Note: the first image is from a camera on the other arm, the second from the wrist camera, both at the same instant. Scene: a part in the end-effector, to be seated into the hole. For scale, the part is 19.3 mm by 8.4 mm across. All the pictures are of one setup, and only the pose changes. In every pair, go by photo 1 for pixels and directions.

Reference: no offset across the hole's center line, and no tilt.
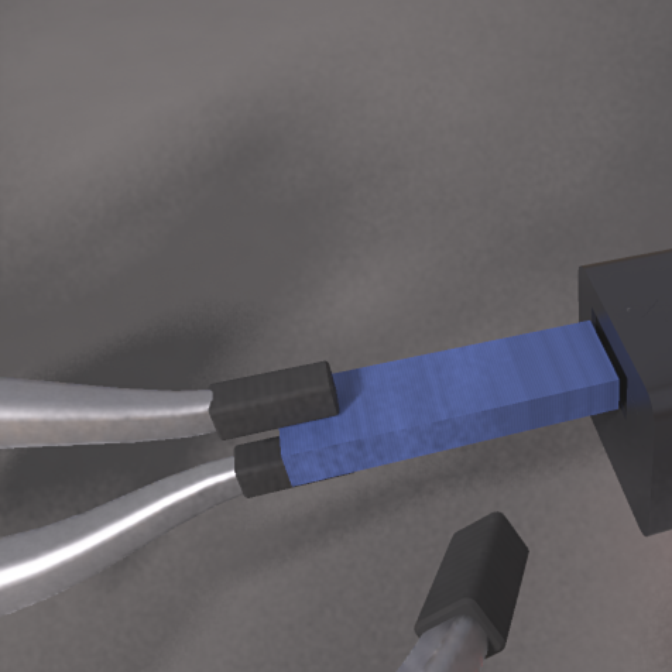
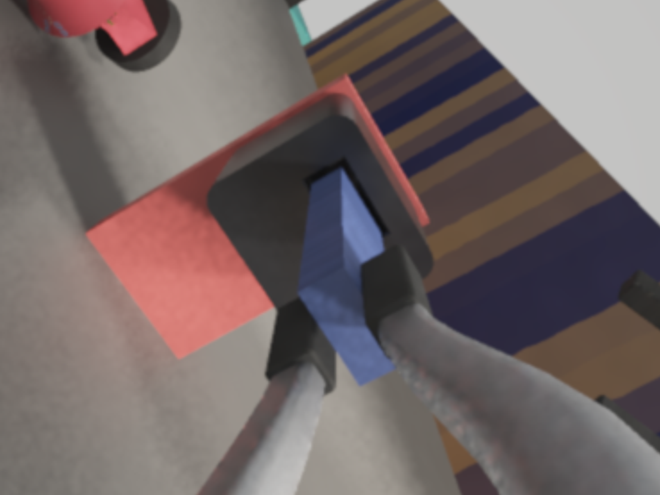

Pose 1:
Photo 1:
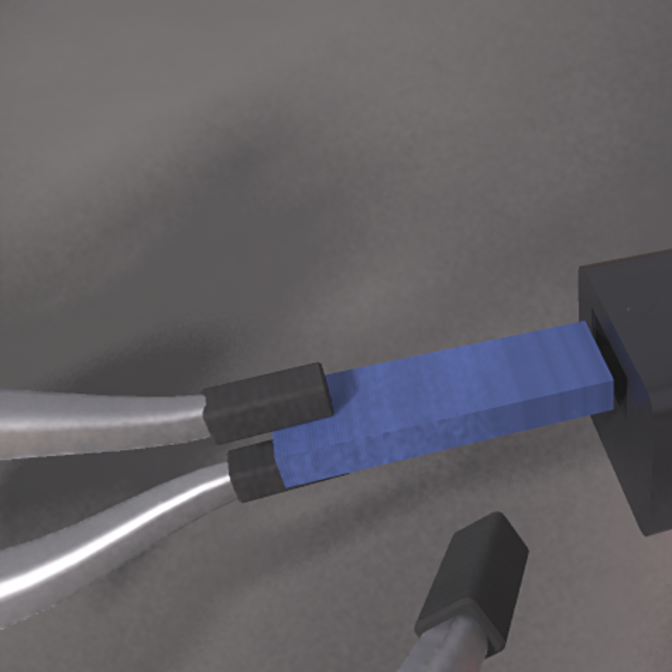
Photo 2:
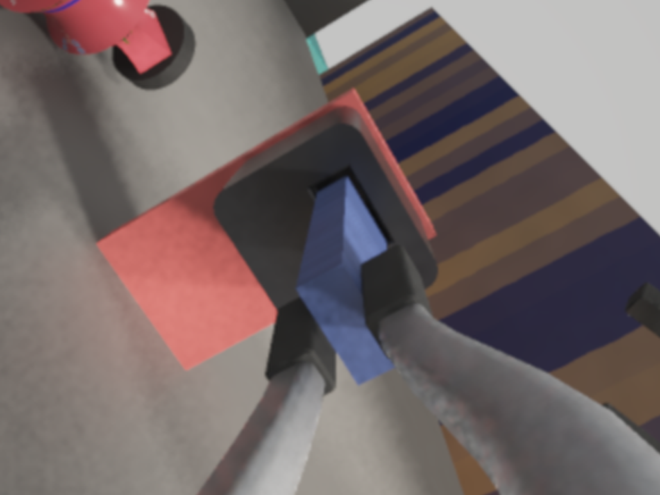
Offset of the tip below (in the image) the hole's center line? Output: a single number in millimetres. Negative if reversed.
0

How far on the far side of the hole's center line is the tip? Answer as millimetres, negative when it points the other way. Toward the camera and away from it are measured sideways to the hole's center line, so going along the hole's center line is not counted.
0

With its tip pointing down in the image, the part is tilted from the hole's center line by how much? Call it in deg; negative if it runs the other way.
0

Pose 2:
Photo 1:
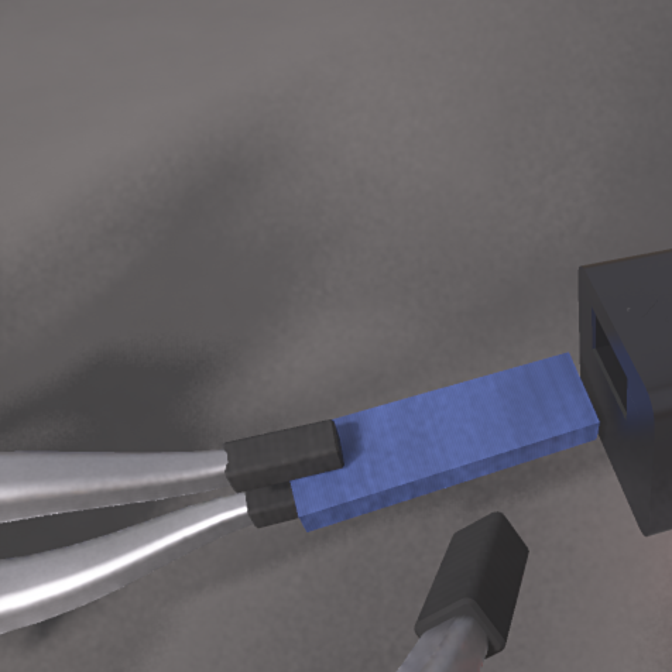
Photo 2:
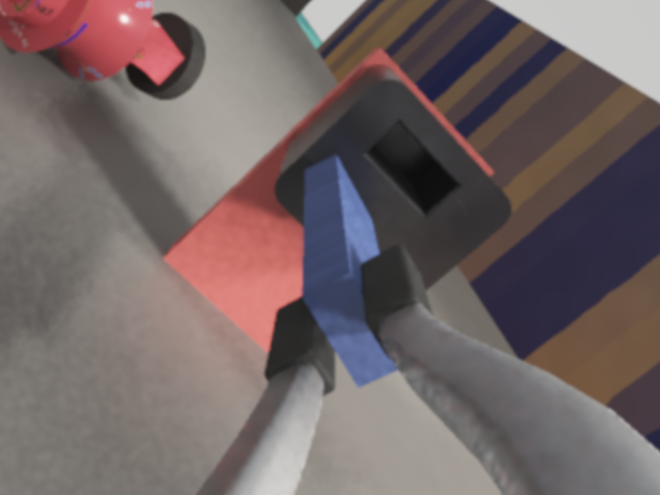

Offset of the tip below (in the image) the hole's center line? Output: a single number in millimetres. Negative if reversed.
6

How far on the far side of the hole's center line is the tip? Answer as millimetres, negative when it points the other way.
18

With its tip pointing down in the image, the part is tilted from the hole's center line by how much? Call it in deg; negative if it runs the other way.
-4

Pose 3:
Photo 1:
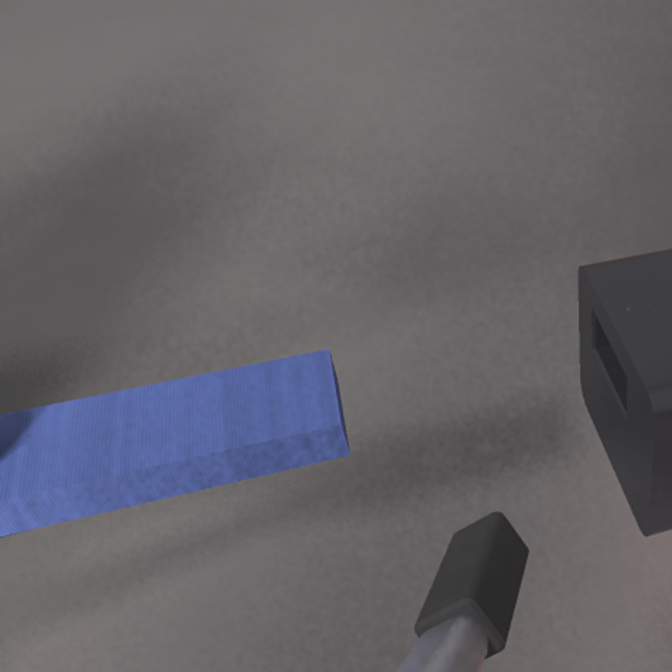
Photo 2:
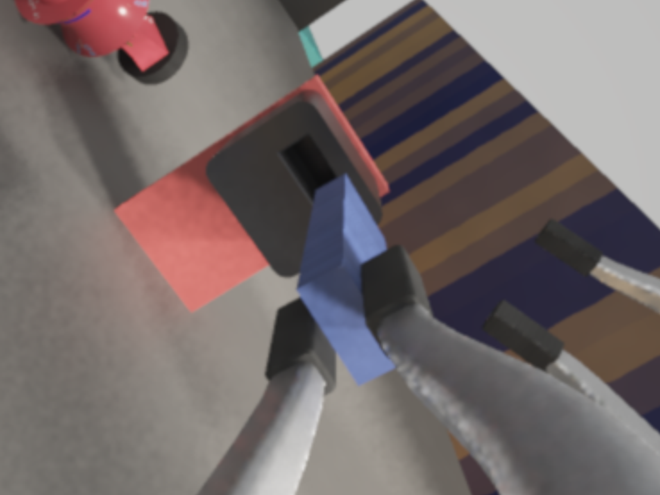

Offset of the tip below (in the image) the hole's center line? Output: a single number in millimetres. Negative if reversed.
-4

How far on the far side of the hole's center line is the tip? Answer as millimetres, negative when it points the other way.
-12

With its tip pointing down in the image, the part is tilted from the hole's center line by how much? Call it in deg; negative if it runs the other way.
0

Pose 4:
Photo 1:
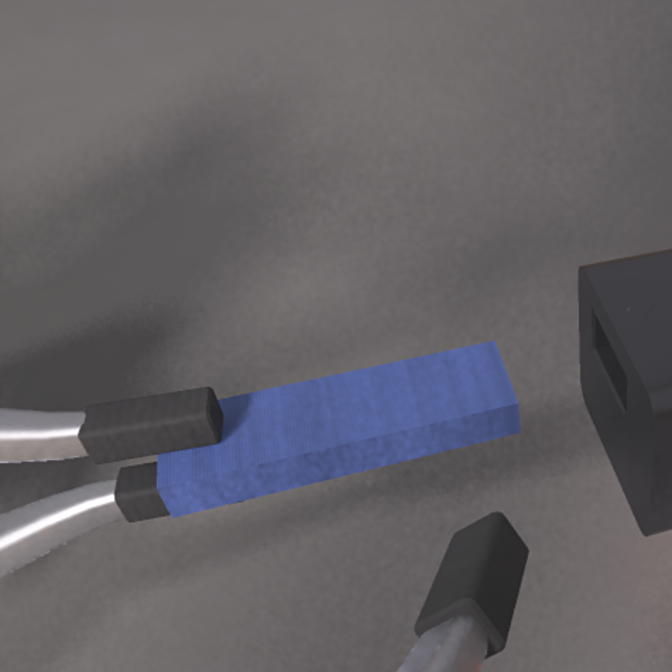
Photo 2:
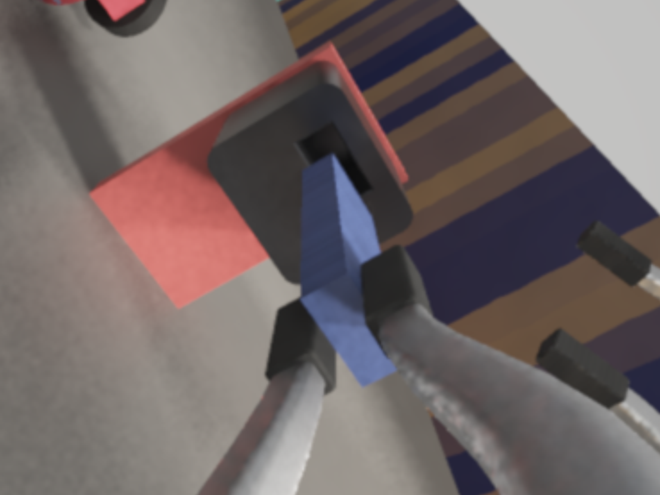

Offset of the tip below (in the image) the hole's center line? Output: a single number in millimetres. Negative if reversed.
0

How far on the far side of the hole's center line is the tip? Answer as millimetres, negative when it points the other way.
0

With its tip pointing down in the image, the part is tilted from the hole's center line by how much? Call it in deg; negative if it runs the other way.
0
